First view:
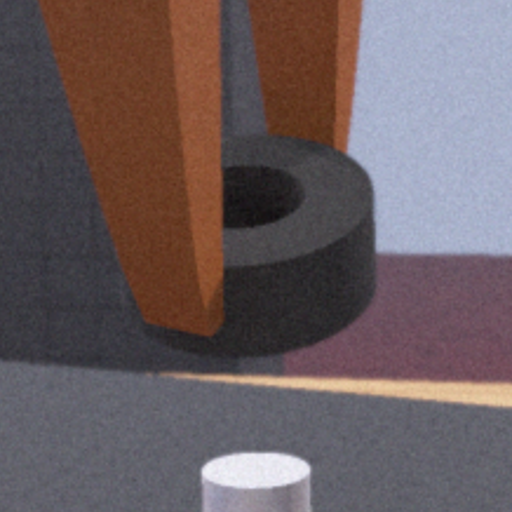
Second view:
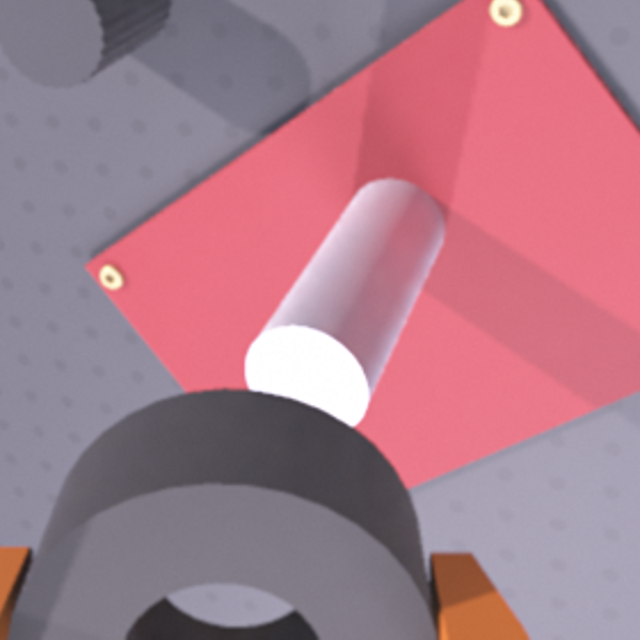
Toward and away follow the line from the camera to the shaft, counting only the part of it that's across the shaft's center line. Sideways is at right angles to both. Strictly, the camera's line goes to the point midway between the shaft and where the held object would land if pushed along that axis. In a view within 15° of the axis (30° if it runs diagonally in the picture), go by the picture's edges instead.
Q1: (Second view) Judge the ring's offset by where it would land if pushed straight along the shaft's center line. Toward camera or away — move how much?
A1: 3 mm away from the camera.
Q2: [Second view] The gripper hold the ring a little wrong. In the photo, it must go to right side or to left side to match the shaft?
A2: Left side
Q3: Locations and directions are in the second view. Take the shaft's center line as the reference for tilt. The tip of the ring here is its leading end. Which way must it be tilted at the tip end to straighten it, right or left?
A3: right
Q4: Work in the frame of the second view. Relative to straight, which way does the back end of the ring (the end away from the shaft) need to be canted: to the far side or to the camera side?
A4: Far side
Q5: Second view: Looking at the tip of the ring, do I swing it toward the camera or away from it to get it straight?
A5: Toward
